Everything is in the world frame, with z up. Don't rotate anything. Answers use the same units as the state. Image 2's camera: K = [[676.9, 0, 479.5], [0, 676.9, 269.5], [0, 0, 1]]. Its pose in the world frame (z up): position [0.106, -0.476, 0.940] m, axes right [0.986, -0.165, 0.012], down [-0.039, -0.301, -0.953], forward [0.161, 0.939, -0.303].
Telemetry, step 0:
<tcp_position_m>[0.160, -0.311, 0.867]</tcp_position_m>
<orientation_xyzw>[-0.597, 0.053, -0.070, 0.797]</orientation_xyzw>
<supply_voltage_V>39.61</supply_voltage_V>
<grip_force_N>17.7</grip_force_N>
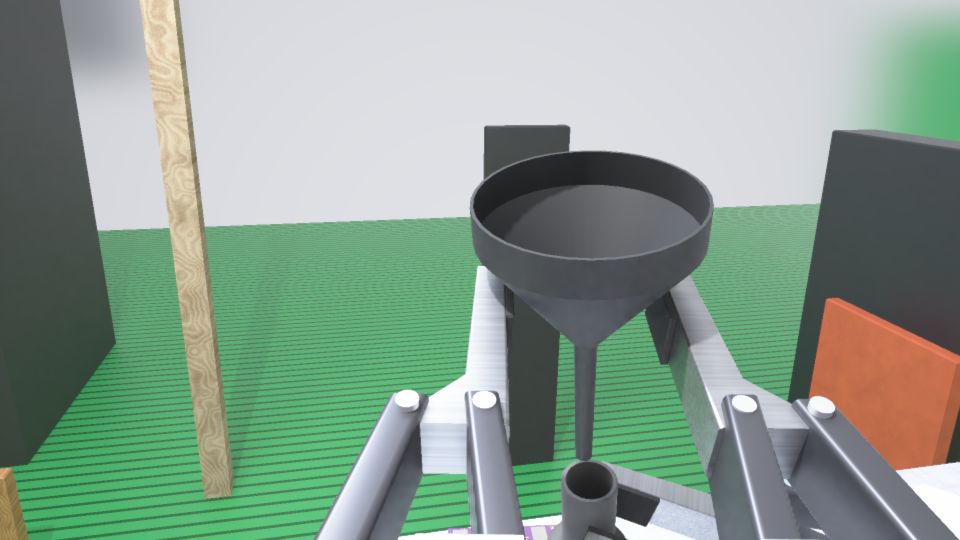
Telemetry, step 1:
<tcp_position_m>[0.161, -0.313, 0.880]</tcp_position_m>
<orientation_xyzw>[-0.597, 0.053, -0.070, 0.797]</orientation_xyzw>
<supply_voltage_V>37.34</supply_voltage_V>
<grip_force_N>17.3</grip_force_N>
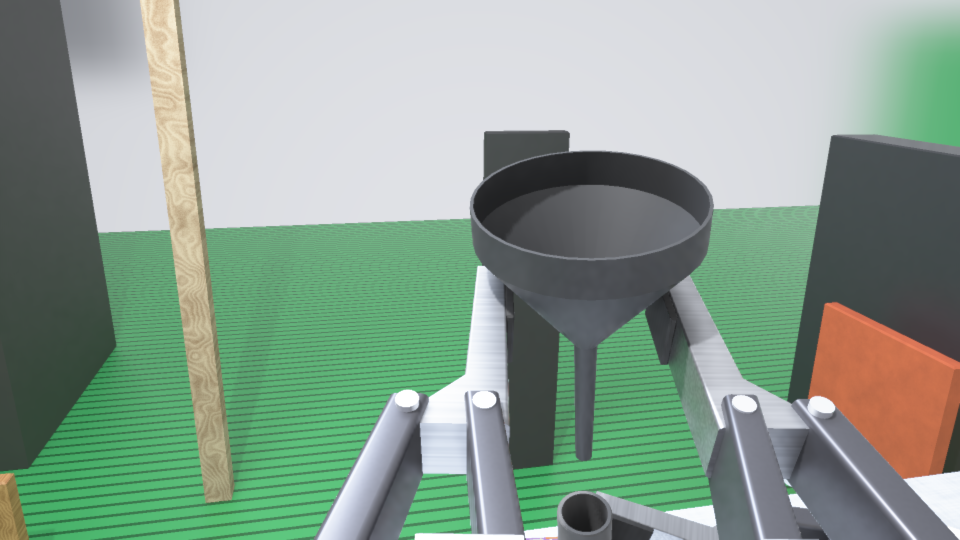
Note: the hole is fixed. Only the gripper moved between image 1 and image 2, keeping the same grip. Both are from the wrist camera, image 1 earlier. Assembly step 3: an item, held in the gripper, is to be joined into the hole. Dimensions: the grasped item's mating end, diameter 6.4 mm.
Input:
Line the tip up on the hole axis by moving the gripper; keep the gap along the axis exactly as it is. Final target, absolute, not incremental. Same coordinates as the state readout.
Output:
[0.161, -0.316, 0.879]
